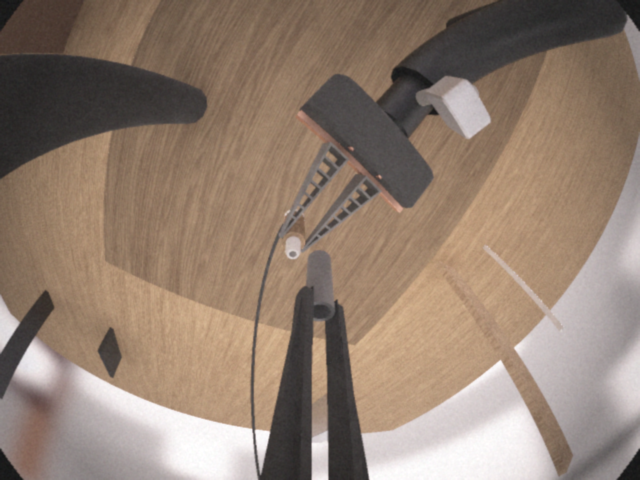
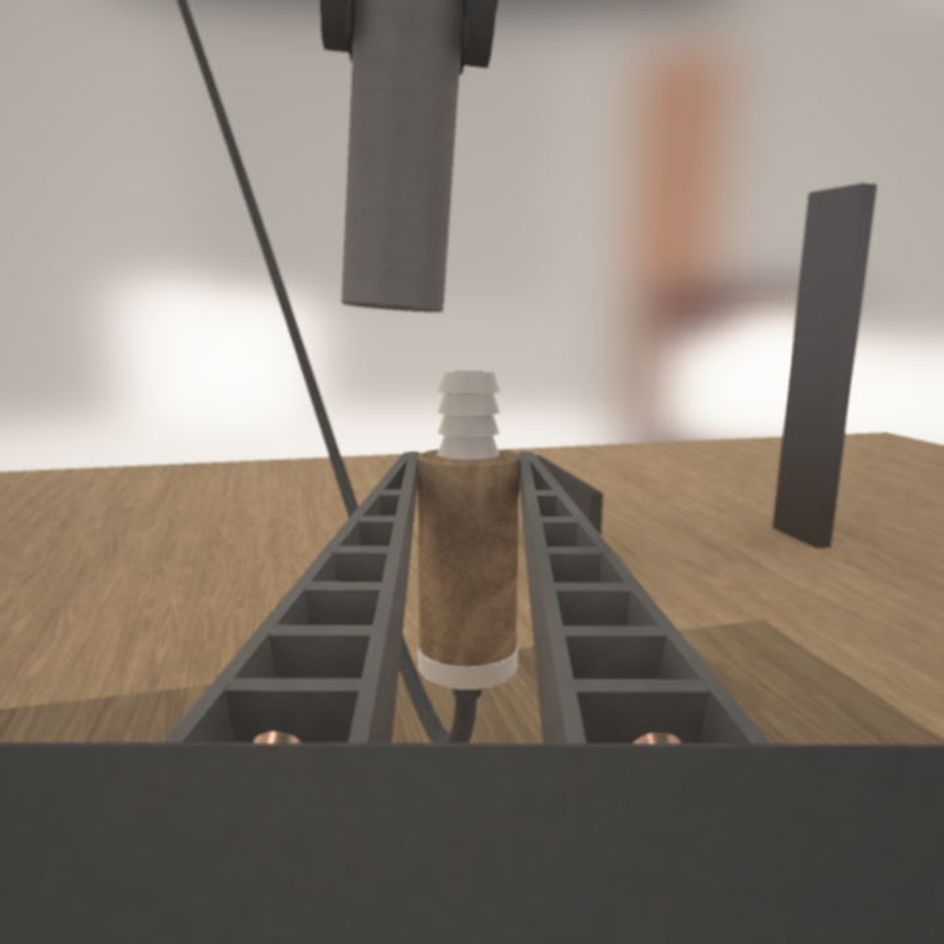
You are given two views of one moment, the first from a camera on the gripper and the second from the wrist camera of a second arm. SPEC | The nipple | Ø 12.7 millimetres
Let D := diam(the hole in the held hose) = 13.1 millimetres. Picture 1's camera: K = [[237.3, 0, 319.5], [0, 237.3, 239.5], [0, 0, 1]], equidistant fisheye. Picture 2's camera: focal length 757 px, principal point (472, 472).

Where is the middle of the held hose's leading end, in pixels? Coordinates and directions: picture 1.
(319, 259)
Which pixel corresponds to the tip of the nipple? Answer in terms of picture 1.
(292, 254)
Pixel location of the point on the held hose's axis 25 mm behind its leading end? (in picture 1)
(319, 281)
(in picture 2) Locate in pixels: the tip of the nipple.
(468, 371)
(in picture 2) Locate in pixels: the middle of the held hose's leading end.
(392, 308)
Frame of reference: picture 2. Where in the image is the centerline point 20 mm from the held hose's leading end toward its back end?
(399, 189)
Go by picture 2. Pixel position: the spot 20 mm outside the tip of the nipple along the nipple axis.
(469, 267)
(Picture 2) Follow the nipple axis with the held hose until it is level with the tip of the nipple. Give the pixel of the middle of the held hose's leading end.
(393, 375)
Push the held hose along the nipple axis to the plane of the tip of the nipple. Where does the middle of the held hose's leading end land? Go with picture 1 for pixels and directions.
(318, 250)
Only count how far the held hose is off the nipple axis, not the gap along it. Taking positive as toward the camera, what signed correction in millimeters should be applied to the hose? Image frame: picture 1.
-3 mm
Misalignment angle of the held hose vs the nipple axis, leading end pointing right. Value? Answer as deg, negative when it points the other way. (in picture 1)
3.7
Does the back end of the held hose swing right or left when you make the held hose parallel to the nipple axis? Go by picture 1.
Right
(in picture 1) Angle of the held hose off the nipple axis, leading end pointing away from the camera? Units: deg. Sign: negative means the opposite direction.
1.9
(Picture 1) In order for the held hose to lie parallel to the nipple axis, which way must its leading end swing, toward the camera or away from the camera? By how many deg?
1.9° toward
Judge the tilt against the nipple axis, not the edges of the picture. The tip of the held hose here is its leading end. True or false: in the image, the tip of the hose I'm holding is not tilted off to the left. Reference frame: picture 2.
False
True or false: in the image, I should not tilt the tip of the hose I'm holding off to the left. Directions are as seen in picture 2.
True
